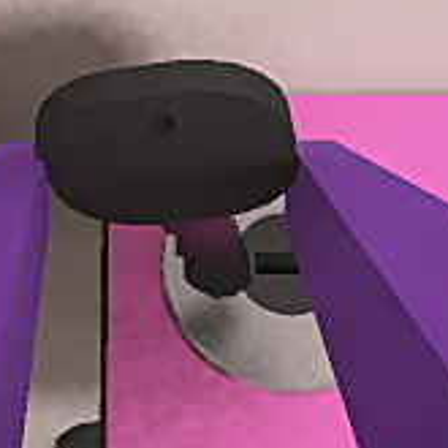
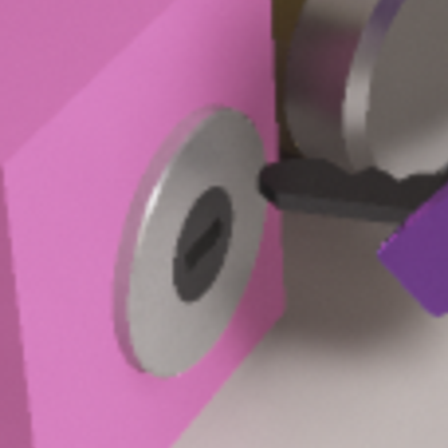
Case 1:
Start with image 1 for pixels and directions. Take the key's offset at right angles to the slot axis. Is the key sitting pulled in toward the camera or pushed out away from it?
Pulled in toward the camera, 6.6 mm.

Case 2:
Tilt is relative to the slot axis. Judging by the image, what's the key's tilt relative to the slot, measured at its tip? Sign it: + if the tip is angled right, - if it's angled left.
13°

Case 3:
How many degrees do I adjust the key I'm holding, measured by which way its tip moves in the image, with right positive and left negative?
-13°

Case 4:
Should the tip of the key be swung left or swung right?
It should be swung left.

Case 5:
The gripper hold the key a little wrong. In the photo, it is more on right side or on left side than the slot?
Left side

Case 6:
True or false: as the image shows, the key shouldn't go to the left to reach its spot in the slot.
True

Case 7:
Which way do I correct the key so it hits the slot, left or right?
right

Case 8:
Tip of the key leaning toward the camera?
No

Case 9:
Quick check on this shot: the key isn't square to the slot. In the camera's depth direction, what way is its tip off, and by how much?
Away from the camera, 4°
